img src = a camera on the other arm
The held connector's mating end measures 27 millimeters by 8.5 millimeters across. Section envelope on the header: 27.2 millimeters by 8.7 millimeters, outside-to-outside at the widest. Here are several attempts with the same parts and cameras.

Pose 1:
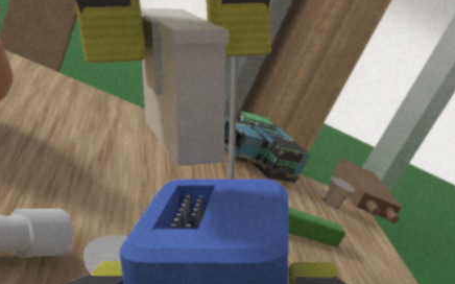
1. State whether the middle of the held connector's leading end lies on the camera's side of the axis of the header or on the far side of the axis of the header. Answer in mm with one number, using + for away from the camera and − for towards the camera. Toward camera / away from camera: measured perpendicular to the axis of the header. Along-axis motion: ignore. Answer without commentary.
0.1
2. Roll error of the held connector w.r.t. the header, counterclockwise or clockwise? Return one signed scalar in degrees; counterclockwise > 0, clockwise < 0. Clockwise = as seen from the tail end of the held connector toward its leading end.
24
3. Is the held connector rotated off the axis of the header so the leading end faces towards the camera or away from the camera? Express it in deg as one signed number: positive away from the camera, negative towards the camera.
5
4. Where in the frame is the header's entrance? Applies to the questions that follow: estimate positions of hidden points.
[186, 205]
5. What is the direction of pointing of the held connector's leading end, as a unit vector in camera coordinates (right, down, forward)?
[-0.06, 0.87, 0.49]

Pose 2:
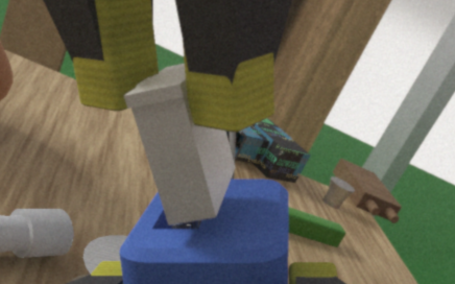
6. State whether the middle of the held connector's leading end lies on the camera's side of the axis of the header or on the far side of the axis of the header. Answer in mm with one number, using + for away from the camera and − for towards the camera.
-8.4
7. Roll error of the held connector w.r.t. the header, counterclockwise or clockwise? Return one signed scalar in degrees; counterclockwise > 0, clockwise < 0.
-2
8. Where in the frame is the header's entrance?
[186, 205]
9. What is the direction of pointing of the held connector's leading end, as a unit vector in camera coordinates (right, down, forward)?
[0.20, 0.87, 0.44]

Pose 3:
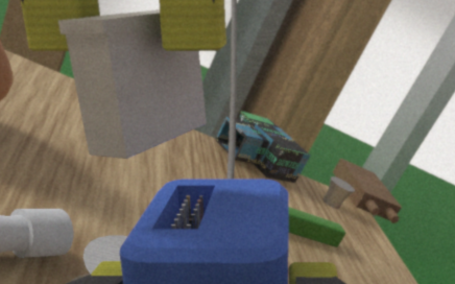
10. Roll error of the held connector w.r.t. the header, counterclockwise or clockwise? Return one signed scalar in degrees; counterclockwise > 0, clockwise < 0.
-24
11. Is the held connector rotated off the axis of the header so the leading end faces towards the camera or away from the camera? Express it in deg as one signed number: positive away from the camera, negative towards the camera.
1
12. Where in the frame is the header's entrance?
[186, 205]
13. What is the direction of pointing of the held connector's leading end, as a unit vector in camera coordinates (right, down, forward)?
[0.04, 0.89, 0.45]

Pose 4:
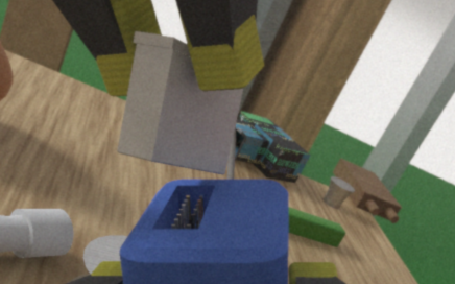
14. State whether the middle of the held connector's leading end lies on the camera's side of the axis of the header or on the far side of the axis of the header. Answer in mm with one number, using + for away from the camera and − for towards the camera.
6.0
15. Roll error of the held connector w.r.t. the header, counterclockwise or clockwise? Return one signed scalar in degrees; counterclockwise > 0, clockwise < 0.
-27
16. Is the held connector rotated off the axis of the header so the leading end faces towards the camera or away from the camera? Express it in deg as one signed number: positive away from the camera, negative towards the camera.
-13
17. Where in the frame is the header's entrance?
[186, 205]
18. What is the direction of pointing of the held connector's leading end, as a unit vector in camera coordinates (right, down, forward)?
[-0.23, 0.96, 0.16]

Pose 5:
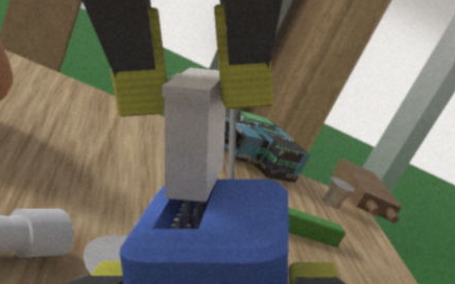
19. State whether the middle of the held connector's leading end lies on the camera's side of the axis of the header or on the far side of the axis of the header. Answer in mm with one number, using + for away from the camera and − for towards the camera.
12.3
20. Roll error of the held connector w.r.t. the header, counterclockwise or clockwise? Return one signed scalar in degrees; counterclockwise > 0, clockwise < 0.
-2
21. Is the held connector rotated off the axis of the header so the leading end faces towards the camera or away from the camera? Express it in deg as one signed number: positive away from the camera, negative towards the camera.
1
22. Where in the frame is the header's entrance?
[186, 205]
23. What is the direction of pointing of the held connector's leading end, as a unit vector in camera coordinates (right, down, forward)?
[-0.08, 0.90, 0.43]

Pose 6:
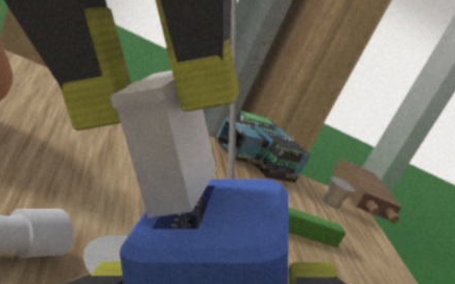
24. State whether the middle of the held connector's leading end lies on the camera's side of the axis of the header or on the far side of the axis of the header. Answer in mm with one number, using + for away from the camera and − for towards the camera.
0.0
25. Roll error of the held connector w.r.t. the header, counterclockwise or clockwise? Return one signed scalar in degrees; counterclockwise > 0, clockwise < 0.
-3
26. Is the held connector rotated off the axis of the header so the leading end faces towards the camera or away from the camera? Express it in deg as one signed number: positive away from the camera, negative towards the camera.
-2
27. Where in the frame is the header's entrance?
[186, 205]
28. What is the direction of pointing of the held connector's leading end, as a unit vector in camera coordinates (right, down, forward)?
[0.17, 0.89, 0.42]

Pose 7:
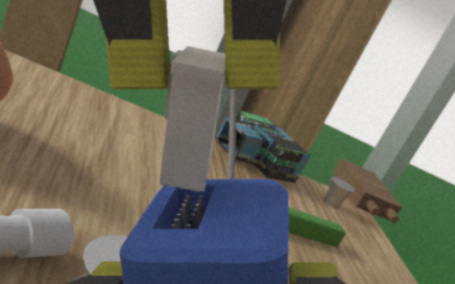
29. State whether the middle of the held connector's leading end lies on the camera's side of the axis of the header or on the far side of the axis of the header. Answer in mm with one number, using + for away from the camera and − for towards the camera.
4.9
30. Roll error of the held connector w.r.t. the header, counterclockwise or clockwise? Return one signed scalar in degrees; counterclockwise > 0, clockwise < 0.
4
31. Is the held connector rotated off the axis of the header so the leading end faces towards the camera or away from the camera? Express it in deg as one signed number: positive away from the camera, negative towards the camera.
2
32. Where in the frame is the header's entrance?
[186, 205]
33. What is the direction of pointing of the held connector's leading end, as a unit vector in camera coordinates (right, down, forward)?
[-0.20, 0.88, 0.42]

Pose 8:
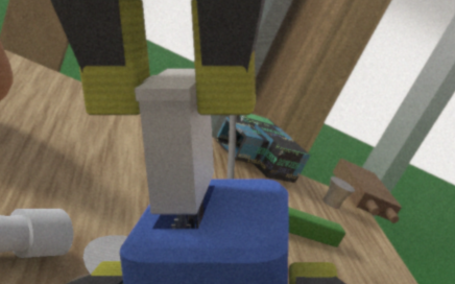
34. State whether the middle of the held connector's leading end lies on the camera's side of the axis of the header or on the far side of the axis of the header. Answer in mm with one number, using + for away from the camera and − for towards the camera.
0.0
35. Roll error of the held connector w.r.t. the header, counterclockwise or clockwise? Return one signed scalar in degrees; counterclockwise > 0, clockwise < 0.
0
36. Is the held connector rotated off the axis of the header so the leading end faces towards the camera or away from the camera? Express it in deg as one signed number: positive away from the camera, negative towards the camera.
0
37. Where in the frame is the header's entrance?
[186, 205]
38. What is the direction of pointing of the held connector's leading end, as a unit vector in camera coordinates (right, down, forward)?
[0.00, 0.90, 0.43]
